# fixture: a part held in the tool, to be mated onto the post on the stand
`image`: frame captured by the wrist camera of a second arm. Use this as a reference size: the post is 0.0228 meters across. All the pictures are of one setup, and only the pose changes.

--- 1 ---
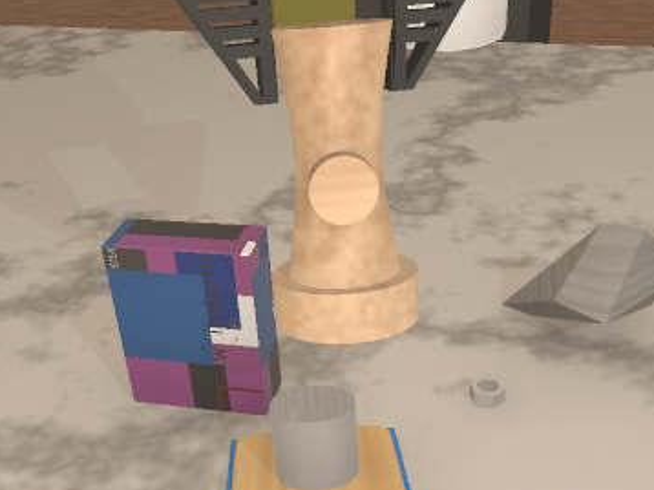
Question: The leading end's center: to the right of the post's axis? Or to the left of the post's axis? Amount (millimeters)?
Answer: right, 10.1 mm

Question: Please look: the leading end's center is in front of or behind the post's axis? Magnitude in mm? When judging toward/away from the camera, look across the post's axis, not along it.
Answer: in front, 11.4 mm

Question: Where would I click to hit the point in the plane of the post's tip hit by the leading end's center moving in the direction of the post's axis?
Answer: x=352, y=420

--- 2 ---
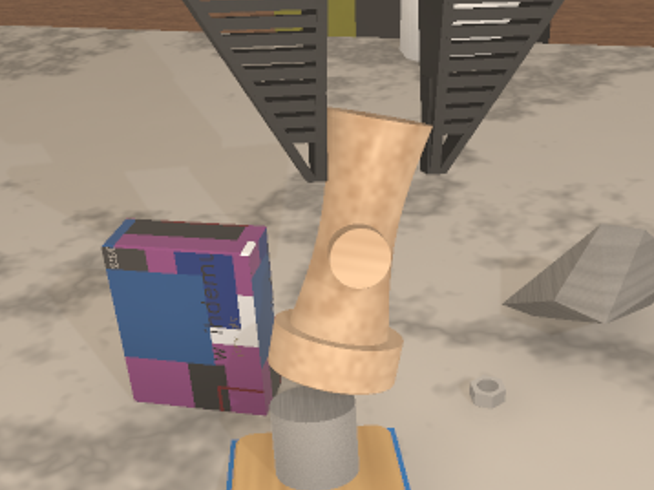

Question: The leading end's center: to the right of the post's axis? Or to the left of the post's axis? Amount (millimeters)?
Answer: right, 5.6 mm

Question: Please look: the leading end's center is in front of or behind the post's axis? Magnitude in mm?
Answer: behind, 5.7 mm

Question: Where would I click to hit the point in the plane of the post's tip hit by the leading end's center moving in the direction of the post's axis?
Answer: x=332, y=392

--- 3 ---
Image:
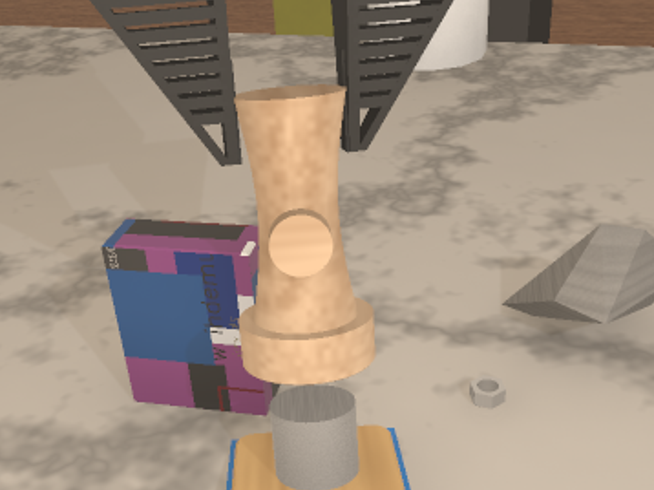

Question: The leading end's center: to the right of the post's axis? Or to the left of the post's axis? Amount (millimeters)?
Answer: 0.0 mm

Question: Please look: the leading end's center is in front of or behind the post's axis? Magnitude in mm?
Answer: 0.0 mm

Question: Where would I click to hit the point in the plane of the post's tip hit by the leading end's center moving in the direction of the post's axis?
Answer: x=312, y=402

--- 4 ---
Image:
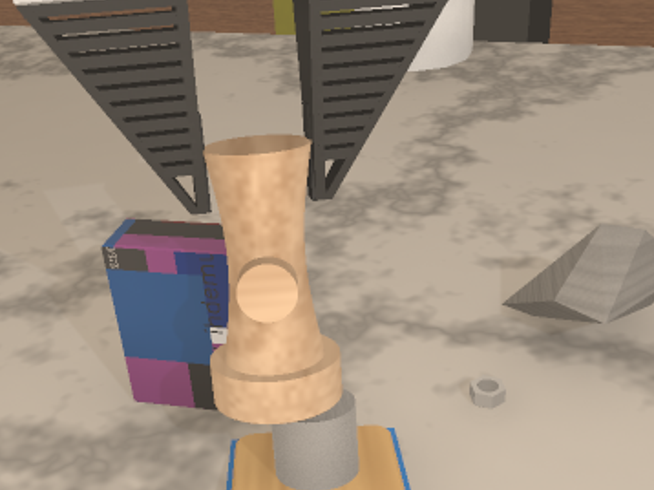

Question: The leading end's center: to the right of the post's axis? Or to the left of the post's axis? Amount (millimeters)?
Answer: left, 8.8 mm

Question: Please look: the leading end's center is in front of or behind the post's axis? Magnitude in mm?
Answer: behind, 4.0 mm

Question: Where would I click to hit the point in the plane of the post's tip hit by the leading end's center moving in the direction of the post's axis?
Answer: x=278, y=399

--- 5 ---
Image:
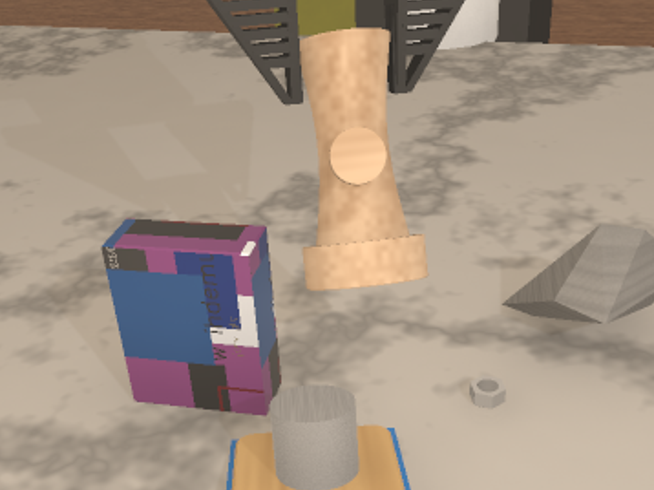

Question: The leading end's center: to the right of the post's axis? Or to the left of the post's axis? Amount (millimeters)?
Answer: right, 16.8 mm

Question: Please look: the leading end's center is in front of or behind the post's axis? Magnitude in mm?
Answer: behind, 28.1 mm

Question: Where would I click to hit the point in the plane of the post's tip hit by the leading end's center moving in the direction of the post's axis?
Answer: x=370, y=357

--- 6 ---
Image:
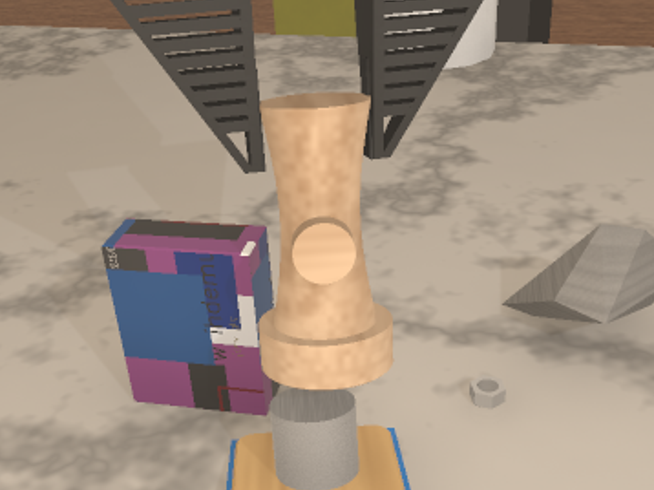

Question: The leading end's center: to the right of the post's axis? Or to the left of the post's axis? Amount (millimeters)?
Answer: right, 4.6 mm

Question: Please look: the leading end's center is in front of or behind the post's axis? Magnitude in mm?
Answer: behind, 1.7 mm

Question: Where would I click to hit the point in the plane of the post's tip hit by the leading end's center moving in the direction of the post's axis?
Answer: x=329, y=398

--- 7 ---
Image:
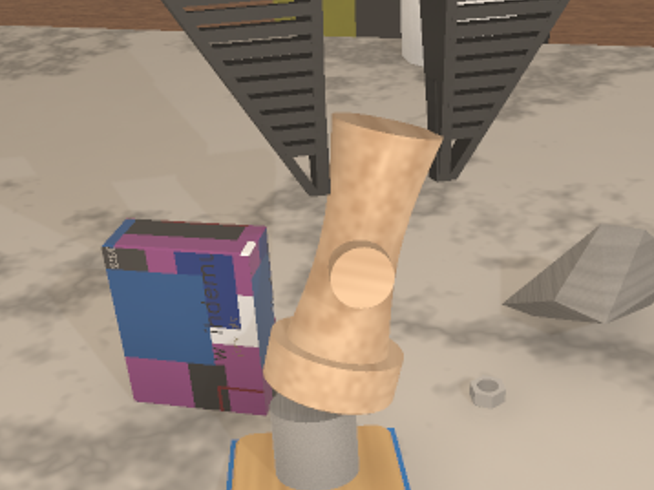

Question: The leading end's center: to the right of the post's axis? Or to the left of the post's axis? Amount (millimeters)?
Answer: right, 4.5 mm

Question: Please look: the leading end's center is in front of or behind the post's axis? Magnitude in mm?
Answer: in front, 2.5 mm

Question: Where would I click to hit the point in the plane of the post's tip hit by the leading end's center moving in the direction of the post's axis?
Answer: x=329, y=405

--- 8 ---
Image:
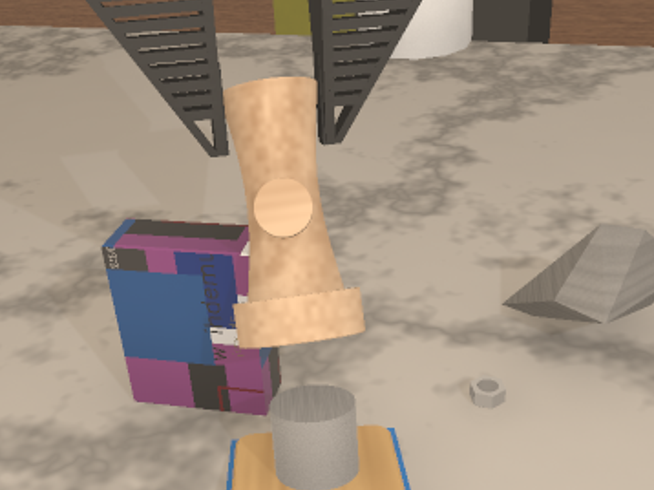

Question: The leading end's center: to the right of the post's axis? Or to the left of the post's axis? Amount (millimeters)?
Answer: left, 1.4 mm

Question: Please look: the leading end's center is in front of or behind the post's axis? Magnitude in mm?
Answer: behind, 10.5 mm

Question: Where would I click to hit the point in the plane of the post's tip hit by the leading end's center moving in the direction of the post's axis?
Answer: x=305, y=386
